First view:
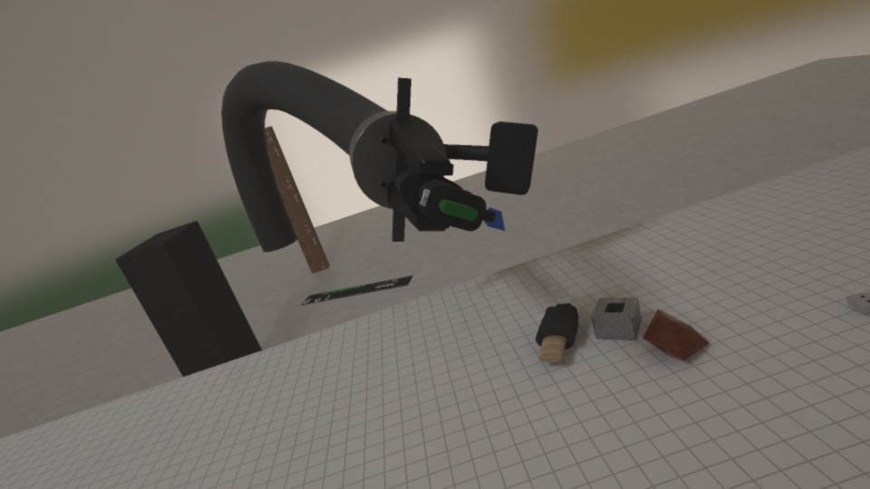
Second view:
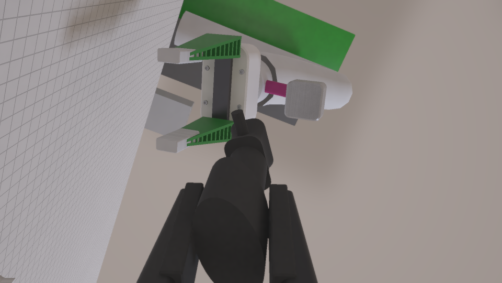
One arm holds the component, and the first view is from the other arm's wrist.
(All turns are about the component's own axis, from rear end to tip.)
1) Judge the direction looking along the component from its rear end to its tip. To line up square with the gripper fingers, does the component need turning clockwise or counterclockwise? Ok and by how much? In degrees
15° clockwise
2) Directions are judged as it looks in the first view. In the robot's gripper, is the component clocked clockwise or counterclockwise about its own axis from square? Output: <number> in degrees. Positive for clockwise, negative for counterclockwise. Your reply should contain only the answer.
15
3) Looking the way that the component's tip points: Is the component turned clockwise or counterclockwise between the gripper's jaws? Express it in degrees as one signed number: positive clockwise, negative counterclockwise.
-15
